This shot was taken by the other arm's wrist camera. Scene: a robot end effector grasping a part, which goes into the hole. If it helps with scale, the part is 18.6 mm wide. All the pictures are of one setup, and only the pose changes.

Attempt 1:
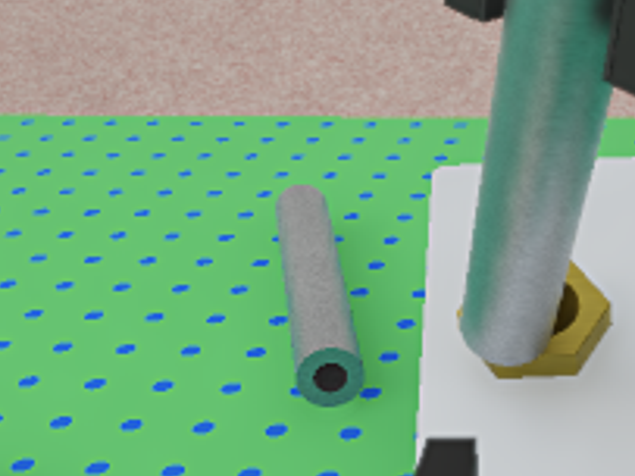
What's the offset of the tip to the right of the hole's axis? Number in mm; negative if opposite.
-6
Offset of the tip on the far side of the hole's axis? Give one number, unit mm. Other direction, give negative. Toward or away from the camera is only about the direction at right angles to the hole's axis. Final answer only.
-7
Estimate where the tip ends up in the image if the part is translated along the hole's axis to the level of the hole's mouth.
(506, 334)

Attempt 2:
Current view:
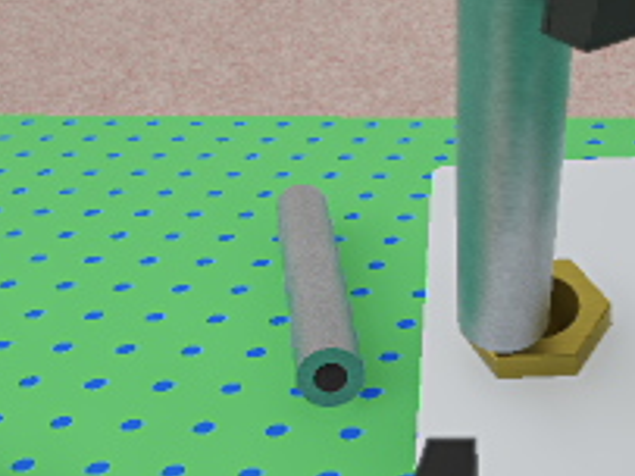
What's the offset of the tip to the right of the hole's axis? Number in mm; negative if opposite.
-7
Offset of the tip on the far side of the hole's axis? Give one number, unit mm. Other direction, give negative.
-5
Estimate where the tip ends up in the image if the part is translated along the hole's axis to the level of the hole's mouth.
(504, 327)

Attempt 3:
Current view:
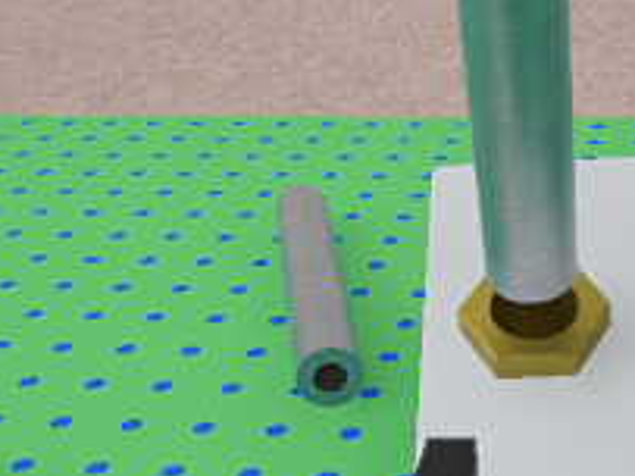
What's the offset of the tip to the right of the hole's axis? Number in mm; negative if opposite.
0
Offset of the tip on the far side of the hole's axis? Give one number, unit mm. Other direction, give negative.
0
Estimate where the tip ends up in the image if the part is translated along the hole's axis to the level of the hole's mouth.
(534, 305)

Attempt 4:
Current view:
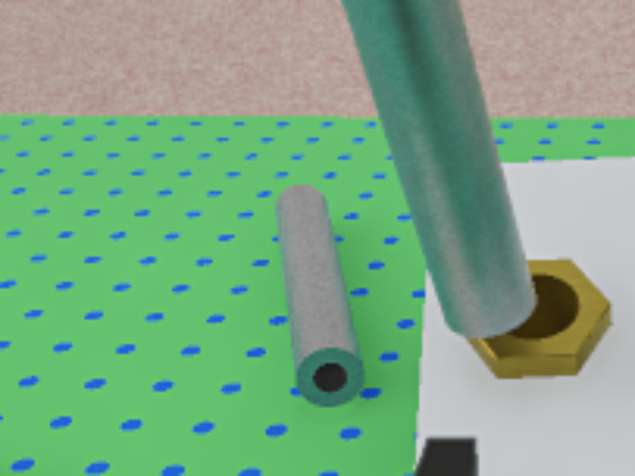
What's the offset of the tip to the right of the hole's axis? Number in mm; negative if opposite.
-9
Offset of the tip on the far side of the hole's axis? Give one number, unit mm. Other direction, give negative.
-8
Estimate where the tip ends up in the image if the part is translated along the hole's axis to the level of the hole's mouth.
(493, 338)

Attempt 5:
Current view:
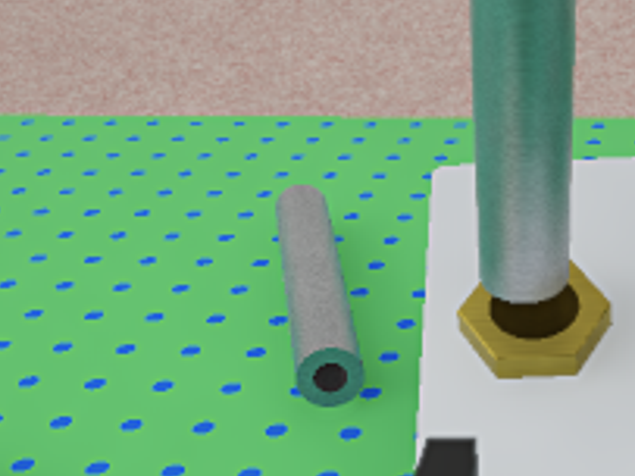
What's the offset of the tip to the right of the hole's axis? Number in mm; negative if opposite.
-2
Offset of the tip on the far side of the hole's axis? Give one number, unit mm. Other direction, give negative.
4
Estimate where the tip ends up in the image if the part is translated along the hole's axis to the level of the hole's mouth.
(525, 292)

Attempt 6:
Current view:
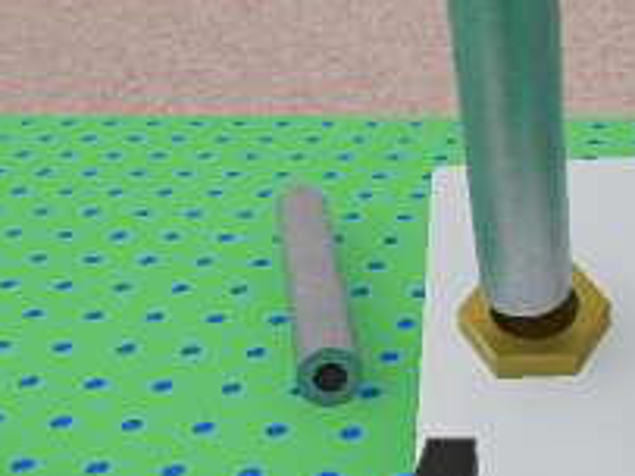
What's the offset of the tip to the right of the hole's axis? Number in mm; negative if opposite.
-1
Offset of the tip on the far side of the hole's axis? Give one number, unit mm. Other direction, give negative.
-1
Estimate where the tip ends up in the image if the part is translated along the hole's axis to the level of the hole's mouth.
(527, 311)
